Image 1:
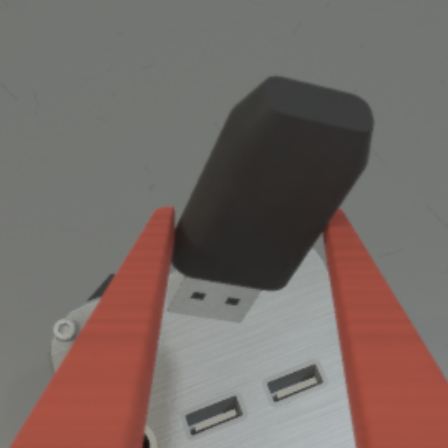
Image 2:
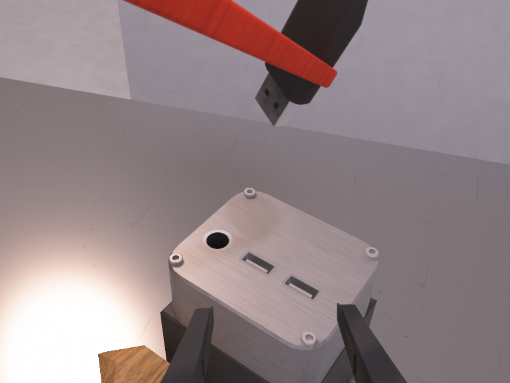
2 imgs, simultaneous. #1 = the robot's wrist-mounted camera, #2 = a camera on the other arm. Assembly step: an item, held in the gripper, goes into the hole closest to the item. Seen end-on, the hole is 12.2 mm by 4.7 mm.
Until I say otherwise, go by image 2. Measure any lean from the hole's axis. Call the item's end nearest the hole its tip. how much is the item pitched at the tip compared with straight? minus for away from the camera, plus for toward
-8°

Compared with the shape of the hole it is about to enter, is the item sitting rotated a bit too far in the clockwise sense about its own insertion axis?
Yes

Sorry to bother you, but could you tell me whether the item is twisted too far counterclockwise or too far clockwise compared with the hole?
Clockwise

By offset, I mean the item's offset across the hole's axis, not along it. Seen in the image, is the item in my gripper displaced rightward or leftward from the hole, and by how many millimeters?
Rightward, 1 mm

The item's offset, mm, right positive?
1 mm

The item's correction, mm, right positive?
-1 mm

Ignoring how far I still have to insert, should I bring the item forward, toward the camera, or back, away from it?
I should bring it forward.

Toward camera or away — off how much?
1 mm away from the camera.

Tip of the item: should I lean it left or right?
Right.

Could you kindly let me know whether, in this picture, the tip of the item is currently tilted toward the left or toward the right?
The tip is tilted toward the left.

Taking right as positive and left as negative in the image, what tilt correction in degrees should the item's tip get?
21°
